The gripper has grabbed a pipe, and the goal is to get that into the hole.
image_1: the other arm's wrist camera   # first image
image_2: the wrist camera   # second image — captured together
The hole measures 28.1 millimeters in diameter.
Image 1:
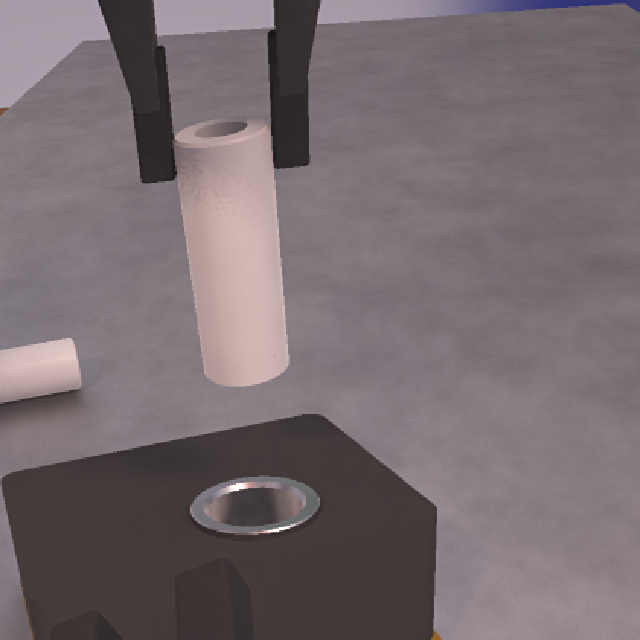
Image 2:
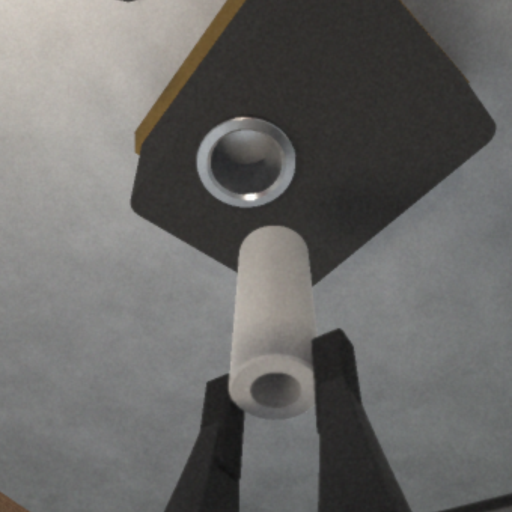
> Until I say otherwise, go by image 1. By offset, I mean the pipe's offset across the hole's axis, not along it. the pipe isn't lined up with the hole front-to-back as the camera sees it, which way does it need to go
forward, toward the camera

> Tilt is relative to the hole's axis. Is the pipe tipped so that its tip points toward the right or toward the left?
Its tip points toward the right.

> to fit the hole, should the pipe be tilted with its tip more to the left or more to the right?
left

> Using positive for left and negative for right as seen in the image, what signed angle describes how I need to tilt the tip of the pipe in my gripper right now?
2°

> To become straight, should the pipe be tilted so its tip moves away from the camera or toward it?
It should be tilted so its tip moves toward the camera.
